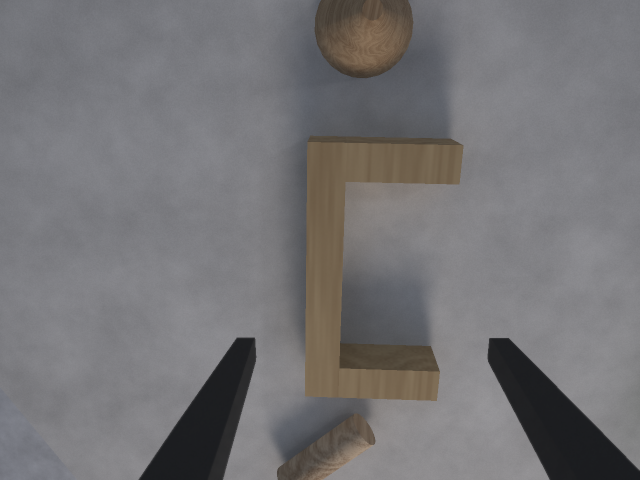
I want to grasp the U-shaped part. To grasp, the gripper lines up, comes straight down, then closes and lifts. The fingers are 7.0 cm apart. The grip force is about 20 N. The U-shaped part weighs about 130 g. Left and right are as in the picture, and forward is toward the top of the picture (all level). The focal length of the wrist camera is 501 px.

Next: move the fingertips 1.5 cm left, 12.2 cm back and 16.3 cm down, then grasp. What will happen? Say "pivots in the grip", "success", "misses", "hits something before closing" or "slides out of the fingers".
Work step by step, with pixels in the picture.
Open fingertips: [277, 383] and [379, 383]
Their height above the table: 2.1 cm
Way in: a finger hits the U-shaped part at [381, 389].
Answer: hits something before closing
